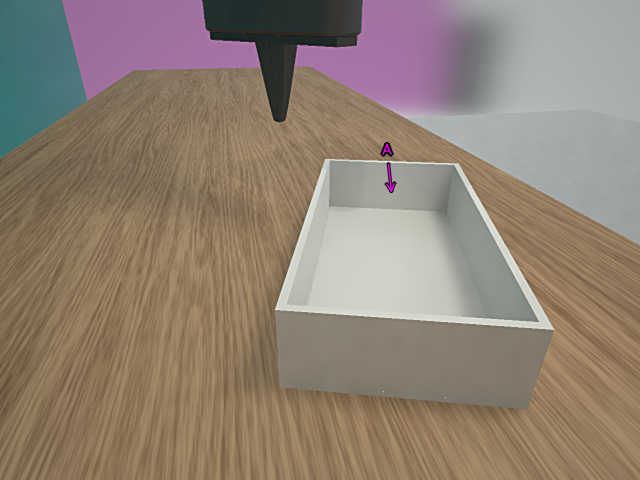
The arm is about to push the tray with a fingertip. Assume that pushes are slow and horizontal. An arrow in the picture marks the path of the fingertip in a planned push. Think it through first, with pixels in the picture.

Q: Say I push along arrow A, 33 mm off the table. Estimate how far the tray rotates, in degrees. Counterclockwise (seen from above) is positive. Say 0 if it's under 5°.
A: Center of mass: (393, 254)
Path: (388, 163) to (391, 191)
The line of the push goes through the center of mass.
That leaves almost no lever to turn it.
Answer: 0
